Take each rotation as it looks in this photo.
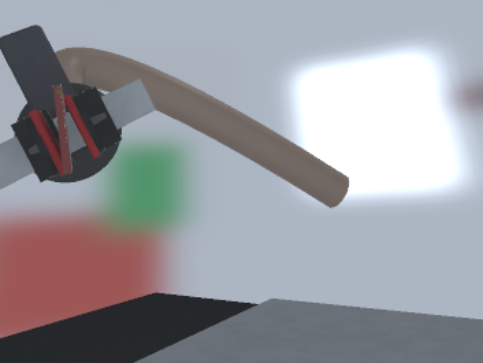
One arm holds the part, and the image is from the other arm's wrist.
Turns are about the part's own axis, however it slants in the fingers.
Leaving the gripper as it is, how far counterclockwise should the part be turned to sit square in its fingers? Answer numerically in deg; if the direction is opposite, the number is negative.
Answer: 19
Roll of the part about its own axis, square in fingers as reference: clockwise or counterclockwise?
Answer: Clockwise
